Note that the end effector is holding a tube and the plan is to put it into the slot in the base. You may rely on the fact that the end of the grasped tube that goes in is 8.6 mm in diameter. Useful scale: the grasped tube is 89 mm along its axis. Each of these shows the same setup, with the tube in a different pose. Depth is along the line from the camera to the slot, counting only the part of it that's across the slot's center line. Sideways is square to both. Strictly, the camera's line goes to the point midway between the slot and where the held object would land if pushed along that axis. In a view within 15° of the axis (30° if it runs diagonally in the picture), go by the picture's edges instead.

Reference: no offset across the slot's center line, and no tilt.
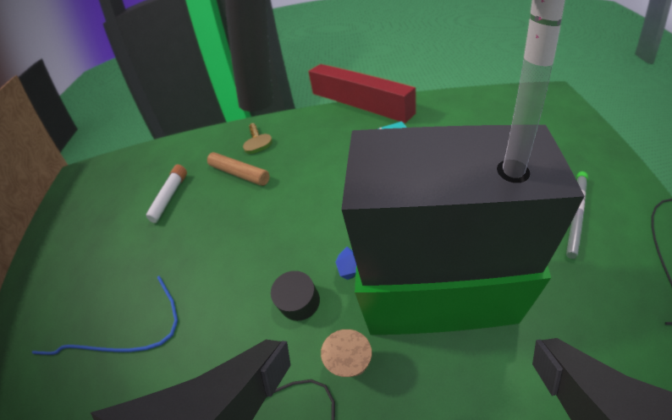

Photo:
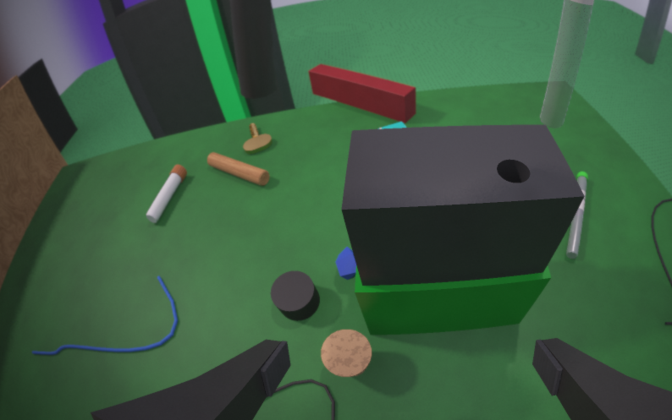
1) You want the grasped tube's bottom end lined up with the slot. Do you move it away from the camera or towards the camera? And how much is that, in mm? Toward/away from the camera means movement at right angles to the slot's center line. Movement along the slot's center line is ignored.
10 mm towards

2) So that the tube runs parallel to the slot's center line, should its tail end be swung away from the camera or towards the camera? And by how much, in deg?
0 degrees
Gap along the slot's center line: 18 mm

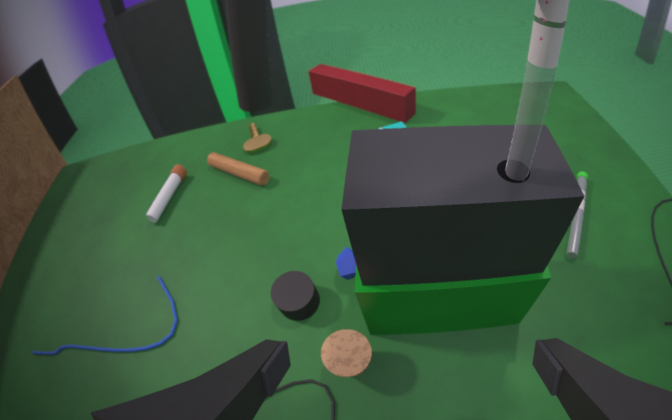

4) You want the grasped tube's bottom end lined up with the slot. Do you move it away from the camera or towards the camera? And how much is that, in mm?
1 mm away

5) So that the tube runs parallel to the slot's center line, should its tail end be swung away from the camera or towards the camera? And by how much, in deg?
0 degrees
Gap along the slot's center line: 0 mm

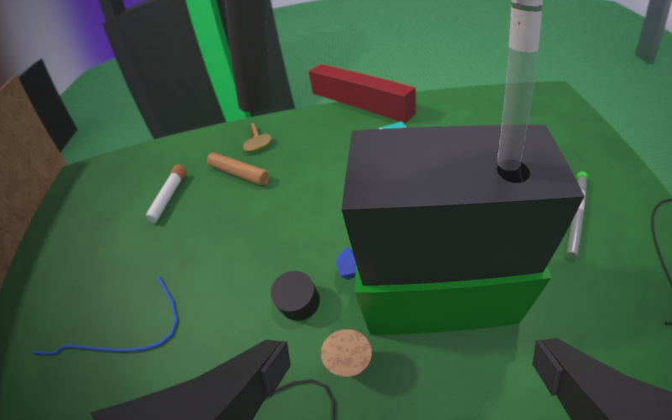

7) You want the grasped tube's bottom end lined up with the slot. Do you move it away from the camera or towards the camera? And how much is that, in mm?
0 mm

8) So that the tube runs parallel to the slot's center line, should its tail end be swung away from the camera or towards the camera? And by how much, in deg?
3 degrees towards
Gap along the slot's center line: 2 mm

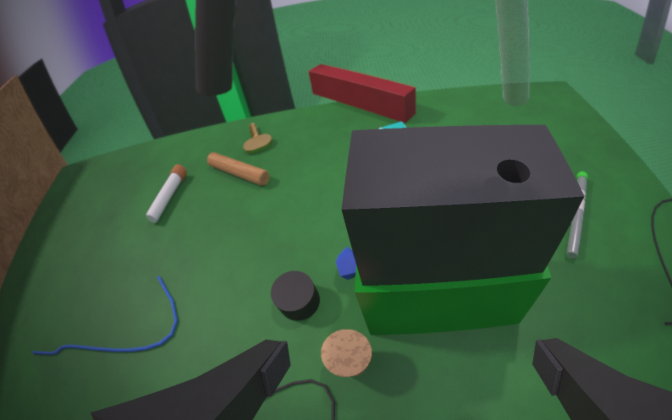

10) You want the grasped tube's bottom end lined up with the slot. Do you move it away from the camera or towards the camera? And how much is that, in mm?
4 mm towards

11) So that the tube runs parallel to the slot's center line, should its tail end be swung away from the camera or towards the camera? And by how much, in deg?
11 degrees away
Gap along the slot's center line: 27 mm

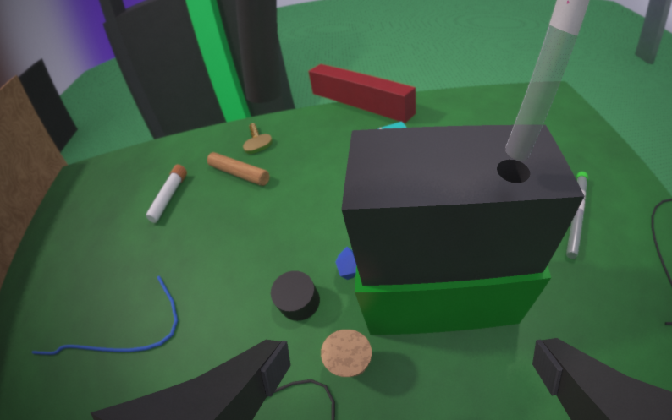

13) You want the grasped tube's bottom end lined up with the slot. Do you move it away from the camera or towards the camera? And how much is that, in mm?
4 mm away

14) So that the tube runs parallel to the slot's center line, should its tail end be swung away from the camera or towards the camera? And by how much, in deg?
10 degrees towards
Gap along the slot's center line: 11 mm

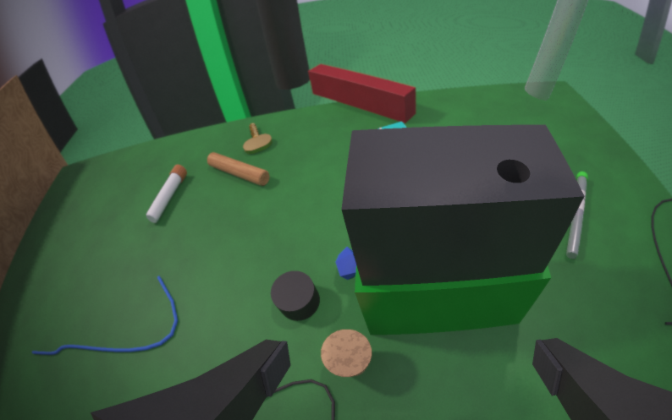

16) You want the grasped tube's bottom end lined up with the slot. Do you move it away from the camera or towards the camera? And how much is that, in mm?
6 mm towards

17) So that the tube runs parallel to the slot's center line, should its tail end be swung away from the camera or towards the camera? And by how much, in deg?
12 degrees towards
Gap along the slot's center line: 29 mm

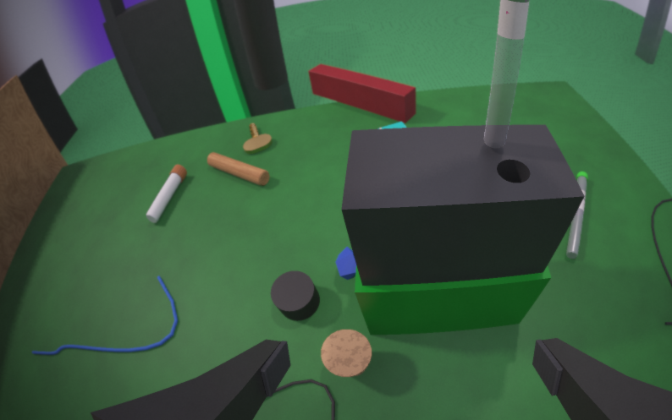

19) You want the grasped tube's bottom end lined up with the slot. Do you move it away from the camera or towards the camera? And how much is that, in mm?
11 mm towards

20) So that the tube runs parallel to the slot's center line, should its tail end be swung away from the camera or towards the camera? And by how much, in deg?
0 degrees
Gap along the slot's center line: 2 mm
